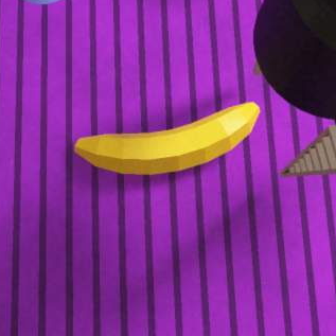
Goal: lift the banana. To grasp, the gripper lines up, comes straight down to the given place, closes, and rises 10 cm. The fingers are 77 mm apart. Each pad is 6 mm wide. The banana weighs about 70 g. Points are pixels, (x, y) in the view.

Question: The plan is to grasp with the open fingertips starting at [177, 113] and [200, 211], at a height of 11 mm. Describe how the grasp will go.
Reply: It's held firmly, and lifts cleanly.
